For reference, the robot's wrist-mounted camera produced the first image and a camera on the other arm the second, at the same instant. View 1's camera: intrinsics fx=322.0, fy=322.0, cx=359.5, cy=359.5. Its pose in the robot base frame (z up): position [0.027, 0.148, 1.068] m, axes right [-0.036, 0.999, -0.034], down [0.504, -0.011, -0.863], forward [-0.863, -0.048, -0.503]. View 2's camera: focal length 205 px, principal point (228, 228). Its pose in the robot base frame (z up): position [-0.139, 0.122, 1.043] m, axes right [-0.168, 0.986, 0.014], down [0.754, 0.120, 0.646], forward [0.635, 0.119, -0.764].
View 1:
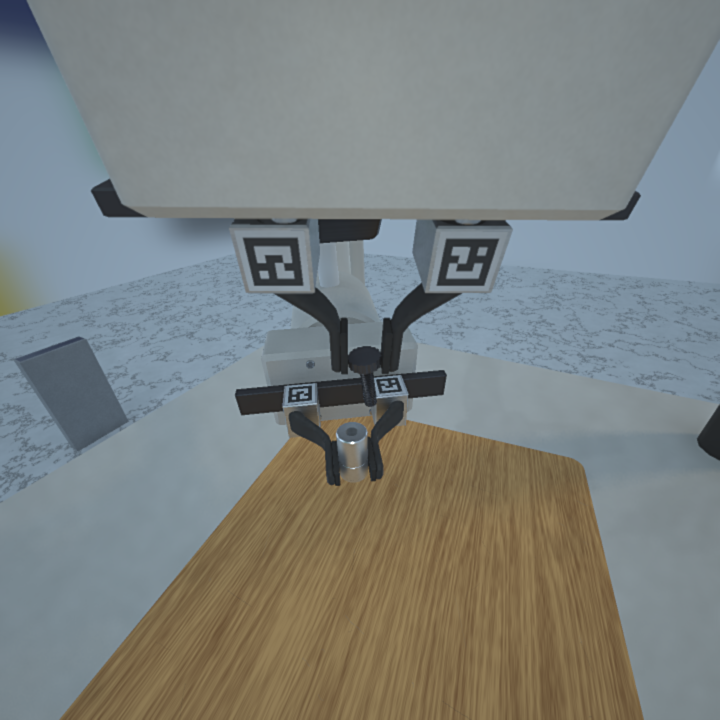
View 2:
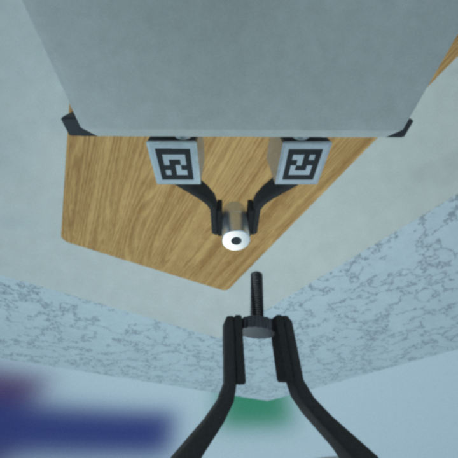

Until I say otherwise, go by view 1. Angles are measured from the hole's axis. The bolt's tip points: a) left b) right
b

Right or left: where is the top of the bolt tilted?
left
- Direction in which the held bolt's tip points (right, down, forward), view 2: [0.09, -0.71, 0.70]

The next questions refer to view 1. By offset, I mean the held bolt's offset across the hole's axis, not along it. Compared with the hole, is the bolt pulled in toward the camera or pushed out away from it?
Pulled in

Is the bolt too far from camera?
No

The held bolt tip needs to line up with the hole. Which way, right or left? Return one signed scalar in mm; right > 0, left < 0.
-8

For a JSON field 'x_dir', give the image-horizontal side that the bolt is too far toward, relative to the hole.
right
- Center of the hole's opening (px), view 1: (351, 431)
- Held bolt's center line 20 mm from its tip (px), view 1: (365, 361)
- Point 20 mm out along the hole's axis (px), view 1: (349, 393)
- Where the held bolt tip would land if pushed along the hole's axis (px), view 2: (252, 245)
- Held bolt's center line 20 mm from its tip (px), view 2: (257, 324)
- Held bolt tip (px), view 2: (256, 274)

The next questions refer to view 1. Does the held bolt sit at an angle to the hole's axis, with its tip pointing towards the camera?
No

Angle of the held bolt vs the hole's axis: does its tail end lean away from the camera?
No
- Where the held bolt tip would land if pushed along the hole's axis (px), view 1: (371, 435)
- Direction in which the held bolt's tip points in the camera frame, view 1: [0.12, 0.80, 0.59]
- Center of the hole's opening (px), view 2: (236, 240)
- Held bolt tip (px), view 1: (370, 402)
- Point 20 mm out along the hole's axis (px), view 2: (238, 276)
